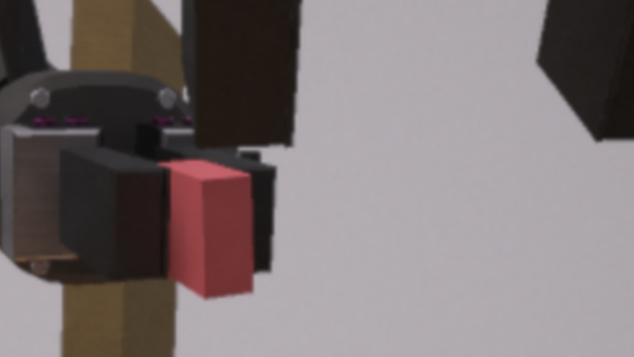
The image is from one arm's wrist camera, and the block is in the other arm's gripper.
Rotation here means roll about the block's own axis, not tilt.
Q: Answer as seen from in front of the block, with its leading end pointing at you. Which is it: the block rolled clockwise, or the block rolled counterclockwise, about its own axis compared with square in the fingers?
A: Counterclockwise
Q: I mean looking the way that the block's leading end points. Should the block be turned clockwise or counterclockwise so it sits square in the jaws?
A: Counterclockwise
